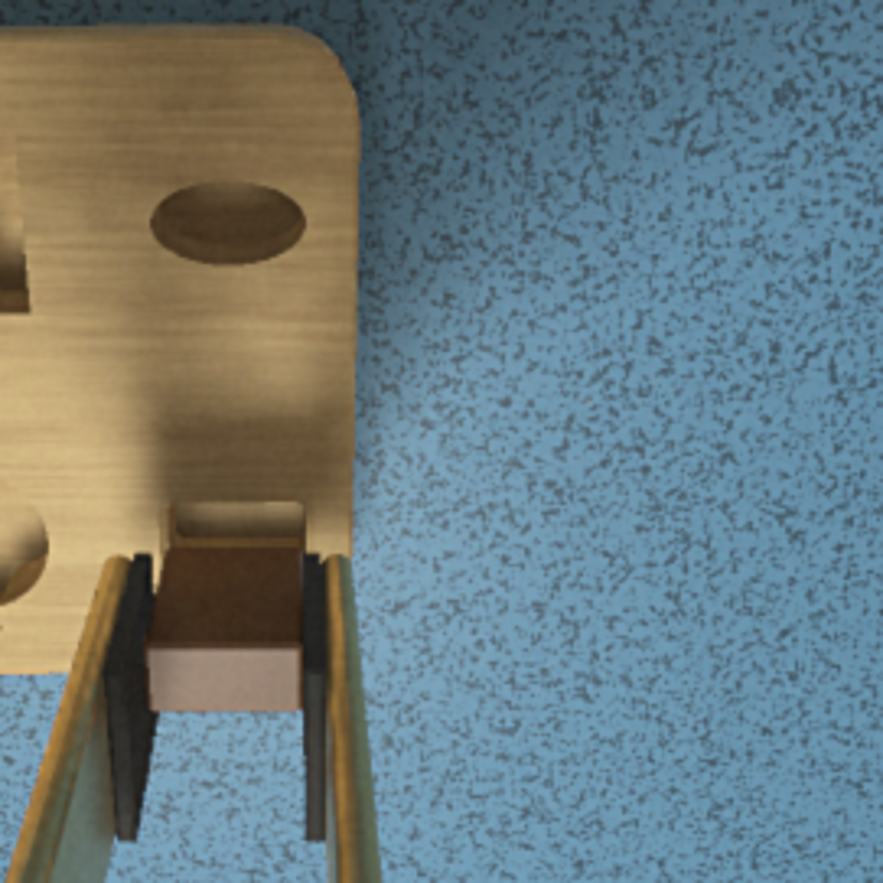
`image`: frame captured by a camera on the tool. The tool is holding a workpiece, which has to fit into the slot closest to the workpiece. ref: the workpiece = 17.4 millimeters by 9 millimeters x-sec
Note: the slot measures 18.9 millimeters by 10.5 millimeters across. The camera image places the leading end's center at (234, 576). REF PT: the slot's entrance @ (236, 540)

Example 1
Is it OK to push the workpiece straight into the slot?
Yes. It's lined up and straight, so slide it straight in.
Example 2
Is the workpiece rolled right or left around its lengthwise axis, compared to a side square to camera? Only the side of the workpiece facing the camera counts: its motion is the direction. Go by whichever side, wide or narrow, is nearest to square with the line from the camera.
Left
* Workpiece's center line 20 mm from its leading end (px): (225, 668)
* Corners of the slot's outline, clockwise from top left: (165, 506), (306, 506), (306, 574), (169, 574)
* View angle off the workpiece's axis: 31°
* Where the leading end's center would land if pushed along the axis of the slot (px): (237, 539)
